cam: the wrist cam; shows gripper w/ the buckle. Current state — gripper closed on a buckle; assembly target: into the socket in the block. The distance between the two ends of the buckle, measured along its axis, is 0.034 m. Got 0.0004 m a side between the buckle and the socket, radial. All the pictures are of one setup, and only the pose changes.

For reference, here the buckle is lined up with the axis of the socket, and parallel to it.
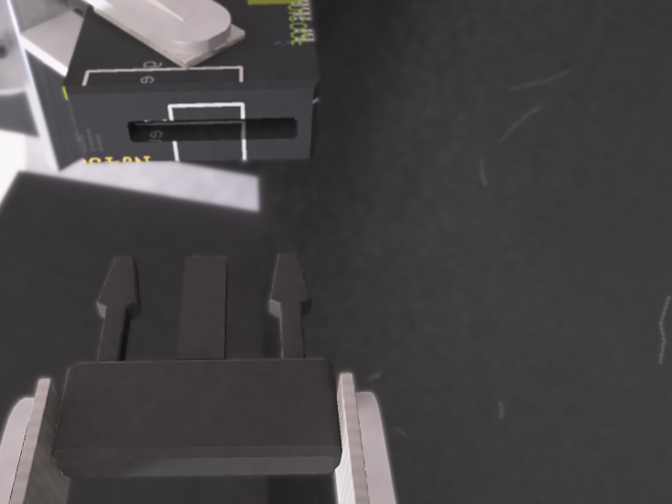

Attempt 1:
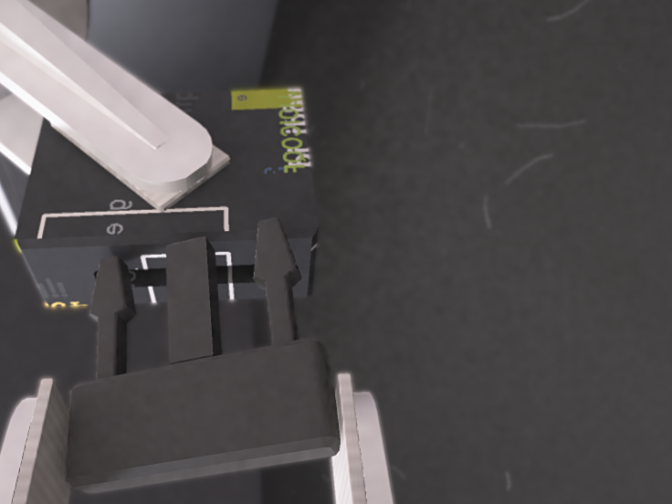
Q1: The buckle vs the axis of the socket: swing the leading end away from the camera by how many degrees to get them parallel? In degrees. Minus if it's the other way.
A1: 7.0
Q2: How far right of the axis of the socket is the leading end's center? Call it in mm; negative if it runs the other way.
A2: -0.8
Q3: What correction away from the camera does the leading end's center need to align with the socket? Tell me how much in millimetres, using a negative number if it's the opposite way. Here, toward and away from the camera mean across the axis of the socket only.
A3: 9.6
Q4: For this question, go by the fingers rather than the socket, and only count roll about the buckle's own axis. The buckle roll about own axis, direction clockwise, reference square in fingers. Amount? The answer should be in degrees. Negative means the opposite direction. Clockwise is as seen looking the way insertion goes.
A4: -15.4
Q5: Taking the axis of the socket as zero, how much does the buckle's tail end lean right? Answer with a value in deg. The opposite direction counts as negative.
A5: 3.6
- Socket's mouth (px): (194,276)
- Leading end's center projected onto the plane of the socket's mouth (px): (190,239)
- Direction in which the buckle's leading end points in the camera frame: [-0.08, -0.86, 0.50]

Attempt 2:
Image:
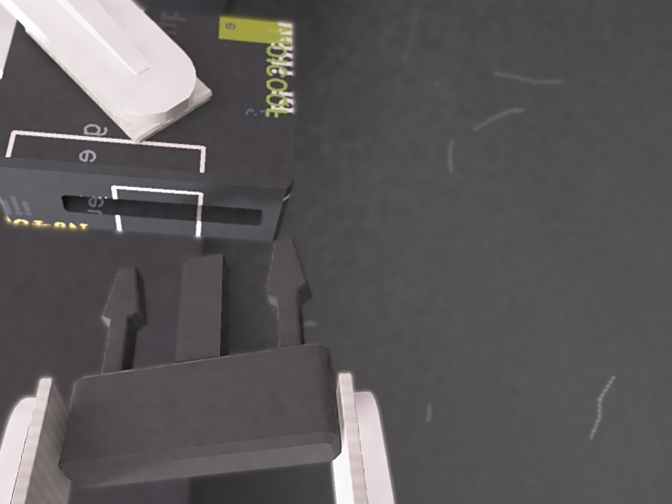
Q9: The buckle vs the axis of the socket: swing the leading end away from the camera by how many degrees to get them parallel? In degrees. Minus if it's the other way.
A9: -12.9
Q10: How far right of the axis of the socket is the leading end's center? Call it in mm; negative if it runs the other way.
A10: 7.6
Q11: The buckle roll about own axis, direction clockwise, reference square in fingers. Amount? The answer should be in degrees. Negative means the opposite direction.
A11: -12.8
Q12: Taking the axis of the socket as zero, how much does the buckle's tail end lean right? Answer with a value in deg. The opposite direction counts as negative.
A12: -0.1
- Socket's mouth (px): (164,210)
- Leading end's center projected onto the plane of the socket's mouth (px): (209,214)
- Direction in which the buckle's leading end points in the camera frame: [0.00, -0.76, 0.65]
